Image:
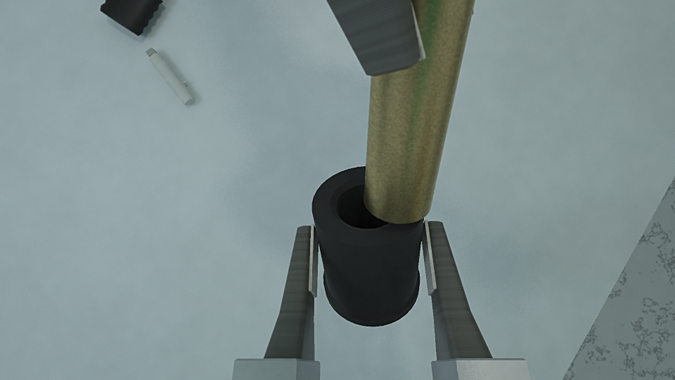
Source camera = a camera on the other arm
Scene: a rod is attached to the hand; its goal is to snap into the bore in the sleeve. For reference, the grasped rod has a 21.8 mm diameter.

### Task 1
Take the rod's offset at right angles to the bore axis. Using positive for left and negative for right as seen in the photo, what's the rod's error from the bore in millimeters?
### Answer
-9.9 mm

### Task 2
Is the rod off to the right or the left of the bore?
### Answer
It's off to the right.

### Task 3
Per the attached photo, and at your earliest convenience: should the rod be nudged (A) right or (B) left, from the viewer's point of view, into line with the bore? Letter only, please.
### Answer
B

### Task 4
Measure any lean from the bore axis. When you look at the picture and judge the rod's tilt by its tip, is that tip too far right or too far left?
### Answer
The tip is too far left.

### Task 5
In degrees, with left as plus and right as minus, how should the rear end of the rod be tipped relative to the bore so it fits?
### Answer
+5°

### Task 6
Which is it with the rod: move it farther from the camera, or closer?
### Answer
Move it farther from the camera, 6.3 mm.

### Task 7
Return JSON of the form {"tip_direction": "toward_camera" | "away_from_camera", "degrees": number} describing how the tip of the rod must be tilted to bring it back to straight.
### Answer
{"tip_direction": "away_from_camera", "degrees": 6}

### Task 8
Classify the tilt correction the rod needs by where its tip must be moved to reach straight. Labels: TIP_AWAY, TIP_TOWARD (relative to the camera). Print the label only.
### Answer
TIP_AWAY

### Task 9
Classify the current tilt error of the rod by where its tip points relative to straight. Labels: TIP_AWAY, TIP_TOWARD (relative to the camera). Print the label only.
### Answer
TIP_TOWARD
